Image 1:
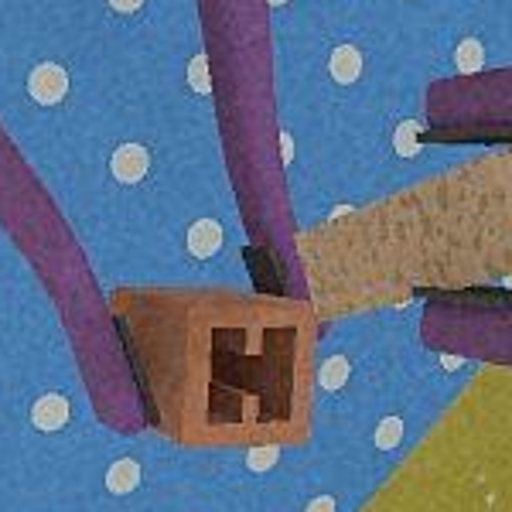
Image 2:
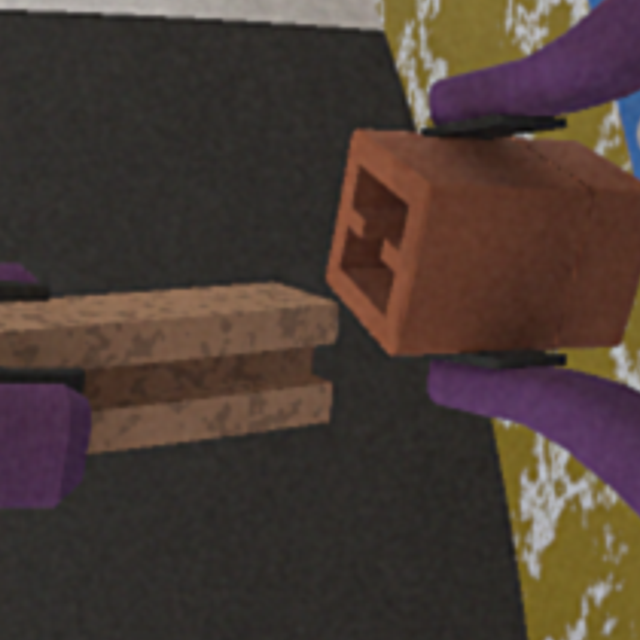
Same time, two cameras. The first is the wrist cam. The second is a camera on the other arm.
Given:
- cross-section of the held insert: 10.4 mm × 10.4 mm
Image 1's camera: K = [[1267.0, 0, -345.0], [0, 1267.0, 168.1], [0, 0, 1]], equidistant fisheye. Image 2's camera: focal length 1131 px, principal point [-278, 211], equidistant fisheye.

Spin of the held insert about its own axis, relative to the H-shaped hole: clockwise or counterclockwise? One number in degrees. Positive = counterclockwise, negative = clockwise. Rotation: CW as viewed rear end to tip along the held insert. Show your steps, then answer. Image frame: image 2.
Across its tip, its midline runs from [302, 398] to [309, 298]
Matched to the H-shaped hole, that would run from [295, 393] to [317, 302]
So it's rolled about 15° counterclockwise
Answer: 15
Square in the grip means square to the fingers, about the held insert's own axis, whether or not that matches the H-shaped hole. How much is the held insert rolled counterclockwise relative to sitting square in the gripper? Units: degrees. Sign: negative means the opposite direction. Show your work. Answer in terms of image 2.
Across its tip, its midline runs from [302, 398] to [309, 298]
Square in the fingers, that would run from [295, 393] to [317, 303]
So it's rolled about 15° counterclockwise
Answer: 15
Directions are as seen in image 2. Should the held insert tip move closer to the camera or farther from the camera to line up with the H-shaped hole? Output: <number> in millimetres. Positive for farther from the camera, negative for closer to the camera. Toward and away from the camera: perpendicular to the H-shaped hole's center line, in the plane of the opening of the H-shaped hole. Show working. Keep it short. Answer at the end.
Image 2: tip at [306, 349], H-shaped hole at [372, 238]
Image 1: tip at [340, 267], H-shaped hole at [252, 375]
Let g be the gap along the axis, d the offset away from image 2's camera, and s the offset downward in image 2
s ≈ 10.4 mm
In image 2 it looks 5.9 mm out along the axis: 0.88 g + 0.47 d - 0.02 s = 5.9
In image 1 it looks -14.6 mm across the axis (down is positive): 0.75 d - 0.66 s = -14.6
Solving: g = 12.4 mm, d = -10.3 mm
Answer: 10.3
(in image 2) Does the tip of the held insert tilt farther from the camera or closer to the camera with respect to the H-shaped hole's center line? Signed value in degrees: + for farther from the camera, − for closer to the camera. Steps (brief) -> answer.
If it were straight, the held insert would be seen about 65° from end-on
It's seen about 55° from end-on
Its rear end leans 65 - 55 = 10° closer to the camera, so its tip points farther from the camera
Answer: 10
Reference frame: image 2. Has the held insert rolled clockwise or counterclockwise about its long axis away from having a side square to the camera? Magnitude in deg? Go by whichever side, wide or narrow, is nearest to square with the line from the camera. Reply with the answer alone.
16° clockwise
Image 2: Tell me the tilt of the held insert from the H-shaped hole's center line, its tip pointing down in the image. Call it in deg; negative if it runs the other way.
-4
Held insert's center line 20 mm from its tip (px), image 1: [430, 238]
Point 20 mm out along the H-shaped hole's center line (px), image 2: [194, 236]
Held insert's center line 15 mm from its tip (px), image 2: [163, 364]
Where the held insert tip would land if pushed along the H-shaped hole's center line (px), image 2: [421, 346]
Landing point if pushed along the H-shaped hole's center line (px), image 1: [292, 263]
